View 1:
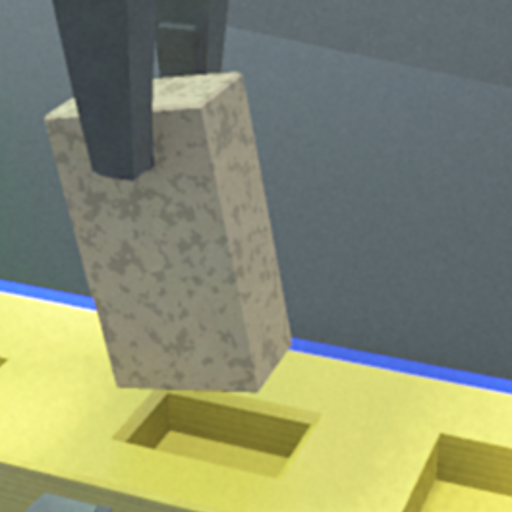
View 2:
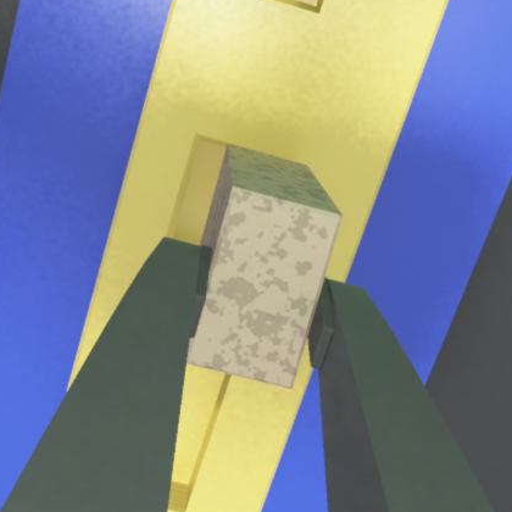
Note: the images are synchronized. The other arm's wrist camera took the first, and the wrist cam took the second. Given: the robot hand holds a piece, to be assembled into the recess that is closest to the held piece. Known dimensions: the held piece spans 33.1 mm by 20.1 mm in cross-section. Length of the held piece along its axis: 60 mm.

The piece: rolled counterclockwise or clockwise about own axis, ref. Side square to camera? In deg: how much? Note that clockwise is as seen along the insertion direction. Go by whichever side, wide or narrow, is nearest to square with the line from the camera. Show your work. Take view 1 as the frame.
Across its tip, its midline runs from [140, 366] to [273, 370]
Square to the camera, that would run from [133, 384] to [277, 352]
So it's rolled about 29° clockwise
Answer: clockwise, 29°
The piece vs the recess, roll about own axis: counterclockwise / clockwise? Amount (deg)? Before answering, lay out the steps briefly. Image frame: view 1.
Across its tip, its midline runs from [140, 366] to [273, 370]
Matched to the recess, that would run from [141, 366] to [273, 371]
So it's rolled about 1° counterclockwise
Answer: counterclockwise, 1°
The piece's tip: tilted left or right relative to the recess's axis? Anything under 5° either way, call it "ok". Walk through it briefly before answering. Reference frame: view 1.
Tip at [205, 368]
30 mm back along its center line: [176, 238]
If it were straight, that would be at [200, 240]
The difference has a component of 25.0 px left
At about 4.98 px/mm, that's 25.0 / 4.98 = 5.0 mm
Its tail end leans asin(5.0 / 30) = 10° that way, so its tip points right
Answer: right
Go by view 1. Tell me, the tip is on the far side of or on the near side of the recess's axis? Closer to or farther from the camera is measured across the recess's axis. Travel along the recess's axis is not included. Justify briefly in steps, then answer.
View 1: tip at [205, 368], recess at [218, 426]
View 2: tip at [249, 218], recess at [223, 215]
Let g be the gap along the axis, d the offset away from view 1's camera, and s the offset to the right in view 1
s ≈ -2.4 mm
In view 1 it looks 12.4 mm out along the axis: 0.83 g + 0.56 d = 12.4
In view 2 it looks 6.4 mm across the axis (right is positive): 0.97 d + 0.25 s = 6.4
Solving: g = 10.1 mm, d = 7.2 mm
Answer: far side
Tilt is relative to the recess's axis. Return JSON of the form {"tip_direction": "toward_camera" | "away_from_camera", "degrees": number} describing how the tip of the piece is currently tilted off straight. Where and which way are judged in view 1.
{"tip_direction": "toward_camera", "degrees": 4}
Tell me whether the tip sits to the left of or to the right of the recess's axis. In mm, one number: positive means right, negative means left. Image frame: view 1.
-2.4
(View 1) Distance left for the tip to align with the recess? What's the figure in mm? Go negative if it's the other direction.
-2.4
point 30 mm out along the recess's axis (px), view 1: [214, 302]
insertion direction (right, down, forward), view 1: [0.01, 0.84, 0.54]
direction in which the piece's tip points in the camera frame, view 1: [0.18, 0.86, 0.47]
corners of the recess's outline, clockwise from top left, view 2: [200, 142], [283, 166], [244, 284], [165, 263]
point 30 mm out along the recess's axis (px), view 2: [218, 266]
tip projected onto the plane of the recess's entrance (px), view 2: [249, 203]
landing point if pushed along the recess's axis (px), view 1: [206, 407]
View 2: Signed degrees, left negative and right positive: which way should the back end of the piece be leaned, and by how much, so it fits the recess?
-2°
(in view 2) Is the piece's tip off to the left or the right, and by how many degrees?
The left, 2°
